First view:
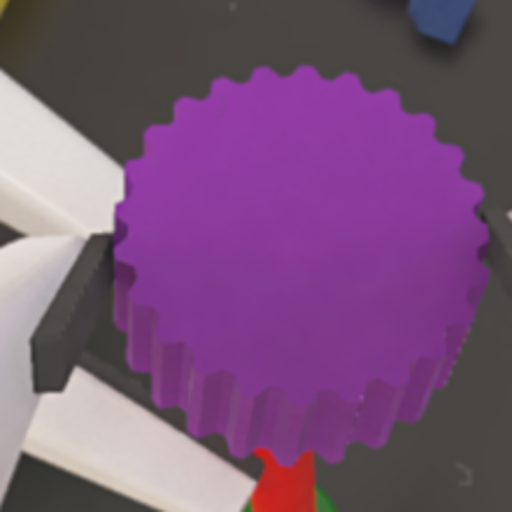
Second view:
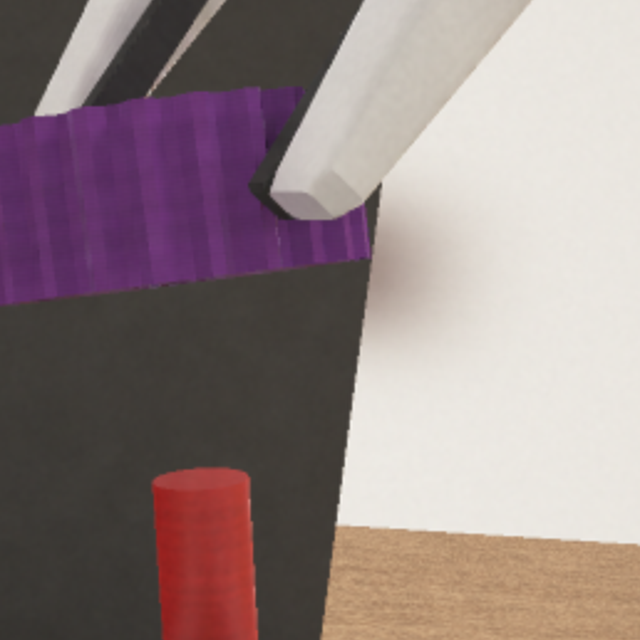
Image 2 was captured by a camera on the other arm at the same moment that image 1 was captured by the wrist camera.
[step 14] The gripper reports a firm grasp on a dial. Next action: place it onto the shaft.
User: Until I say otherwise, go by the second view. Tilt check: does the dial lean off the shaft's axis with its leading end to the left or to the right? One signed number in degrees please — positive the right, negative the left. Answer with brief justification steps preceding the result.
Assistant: Leading end at (172, 283)
10 mm back along its center line: (157, 170)
If it were straight, that would be at (164, 169)
The difference has a component of 7.7 px to the left
At about 11.51 px/mm, that's 7.7 / 11.51 = 0.7 mm
Its tail end leans asin(0.7 / 10) = 4° that way, so its leading end points to the right
So: 4

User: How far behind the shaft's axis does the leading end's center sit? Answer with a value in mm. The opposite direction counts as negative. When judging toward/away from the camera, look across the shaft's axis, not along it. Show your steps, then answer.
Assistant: The second view: leading end at (172, 283), shaft at (200, 478)
The first view: leading end at (290, 290), shaft at (268, 361)
Let g be the gap along the axis, d the offset away from the second view's camera, and s the offset to the right in the second view
s ≈ -1.4 mm
In the second view it looks 17.2 mm out along the axis: 0.97 g + 0.22 d = 17.2
In the first view it looks 2.9 mm across the axis (right is positive): 0.81 d - 0.58 s = 2.9
Solving: g = 17.1 mm, d = 2.6 mm
So: 2.6

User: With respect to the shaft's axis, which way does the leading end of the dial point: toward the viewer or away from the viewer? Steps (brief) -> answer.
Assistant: If it were straight, the dial would be seen about 85° from end-on
It's seen about 91° from end-on
Its tail end leans 91 - 85 = 6° away from the viewer, so its leading end points toward the viewer
So: toward
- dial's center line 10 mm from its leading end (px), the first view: (299, 242)
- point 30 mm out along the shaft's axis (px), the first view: (254, 228)
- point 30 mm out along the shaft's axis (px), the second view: (179, 134)
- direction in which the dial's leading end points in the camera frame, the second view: [0.13, 0.99, 0.06]
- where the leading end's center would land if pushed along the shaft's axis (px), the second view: (184, 473)
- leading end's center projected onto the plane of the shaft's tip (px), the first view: (295, 361)
